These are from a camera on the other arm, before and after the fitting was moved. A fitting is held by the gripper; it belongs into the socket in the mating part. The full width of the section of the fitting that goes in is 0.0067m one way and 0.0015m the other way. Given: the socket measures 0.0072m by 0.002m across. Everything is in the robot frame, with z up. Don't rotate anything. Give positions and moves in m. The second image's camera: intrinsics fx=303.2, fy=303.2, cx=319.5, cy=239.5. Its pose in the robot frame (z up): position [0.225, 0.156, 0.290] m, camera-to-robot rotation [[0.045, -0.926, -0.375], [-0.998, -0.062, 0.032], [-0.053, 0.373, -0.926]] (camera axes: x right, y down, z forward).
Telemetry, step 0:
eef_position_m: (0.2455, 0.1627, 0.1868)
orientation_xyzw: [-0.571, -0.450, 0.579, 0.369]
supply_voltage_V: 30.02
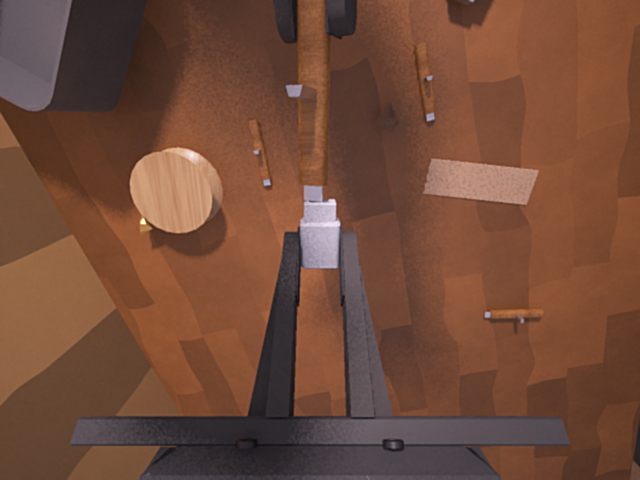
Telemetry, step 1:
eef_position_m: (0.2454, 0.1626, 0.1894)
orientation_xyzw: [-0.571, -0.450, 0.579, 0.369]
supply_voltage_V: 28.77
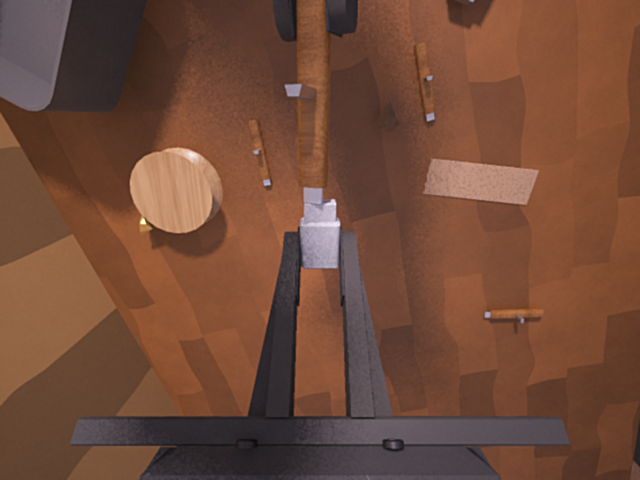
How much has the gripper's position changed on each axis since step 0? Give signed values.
(-0.0001, -0.0001, 0.0026)

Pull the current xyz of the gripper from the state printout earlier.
(0.2454, 0.1626, 0.1894)
